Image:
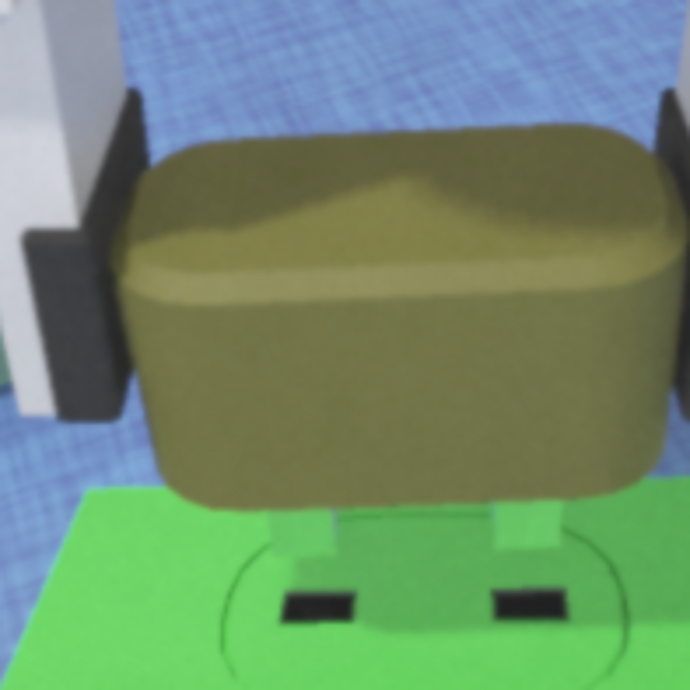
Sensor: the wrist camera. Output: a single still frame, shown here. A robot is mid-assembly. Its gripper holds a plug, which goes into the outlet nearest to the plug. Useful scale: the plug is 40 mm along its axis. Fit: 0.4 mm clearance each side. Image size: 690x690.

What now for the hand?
Swing the plug's back end 10° away from the viewer, pivoting on its leading end. Twist it 2° clockwise, as seen from its back end. Move the plug 0.8 mm away from the viewer. Then push it straight in.
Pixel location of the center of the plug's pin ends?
(415, 541)
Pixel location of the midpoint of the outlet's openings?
(423, 605)
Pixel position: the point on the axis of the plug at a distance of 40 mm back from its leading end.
(395, 194)
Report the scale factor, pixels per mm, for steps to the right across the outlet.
9.6
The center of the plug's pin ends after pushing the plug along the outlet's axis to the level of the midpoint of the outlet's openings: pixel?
(419, 610)
